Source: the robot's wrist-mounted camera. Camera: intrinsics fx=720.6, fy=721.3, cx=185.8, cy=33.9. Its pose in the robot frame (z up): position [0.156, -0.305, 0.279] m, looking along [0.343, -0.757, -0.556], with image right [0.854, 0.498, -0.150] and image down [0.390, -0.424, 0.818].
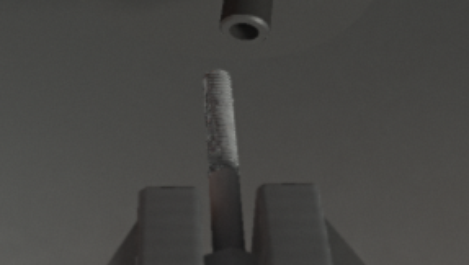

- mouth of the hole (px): (244, 31)
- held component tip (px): (216, 78)
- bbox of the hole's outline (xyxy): [229, 22, 259, 40]
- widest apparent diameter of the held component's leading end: 28 px
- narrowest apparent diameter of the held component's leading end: 19 px
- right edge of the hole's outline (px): (259, 33)
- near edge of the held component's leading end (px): (217, 68)
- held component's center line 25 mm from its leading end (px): (227, 233)
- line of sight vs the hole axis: 55.3 deg
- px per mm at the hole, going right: 6.8
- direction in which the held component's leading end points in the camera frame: [-0.02, -0.69, 0.72]
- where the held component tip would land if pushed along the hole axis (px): (223, 35)
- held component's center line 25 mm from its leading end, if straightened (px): (191, 250)
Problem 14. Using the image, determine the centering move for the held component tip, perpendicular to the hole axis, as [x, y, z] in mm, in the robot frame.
[1.8, 2.8, 0.0]
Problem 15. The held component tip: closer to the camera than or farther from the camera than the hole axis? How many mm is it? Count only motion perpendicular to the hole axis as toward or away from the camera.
farther, 2 mm
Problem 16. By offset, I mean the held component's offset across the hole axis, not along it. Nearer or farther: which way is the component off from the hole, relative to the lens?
Farther
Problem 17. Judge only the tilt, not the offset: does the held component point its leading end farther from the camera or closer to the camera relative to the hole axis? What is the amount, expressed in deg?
farther, 12.5 deg
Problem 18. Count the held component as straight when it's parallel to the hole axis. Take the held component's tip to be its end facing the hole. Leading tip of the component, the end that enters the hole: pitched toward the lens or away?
Away
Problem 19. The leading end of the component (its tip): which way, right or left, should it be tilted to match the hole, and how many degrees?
Right, 9.3°
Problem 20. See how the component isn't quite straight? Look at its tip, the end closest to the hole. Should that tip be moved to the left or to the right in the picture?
Right
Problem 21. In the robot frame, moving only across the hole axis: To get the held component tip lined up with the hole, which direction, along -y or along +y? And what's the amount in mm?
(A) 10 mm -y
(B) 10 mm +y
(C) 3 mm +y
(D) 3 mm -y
C
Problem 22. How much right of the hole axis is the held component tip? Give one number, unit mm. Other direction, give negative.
-3
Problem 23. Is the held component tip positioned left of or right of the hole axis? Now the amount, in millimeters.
left, 3 mm
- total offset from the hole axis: 3 mm
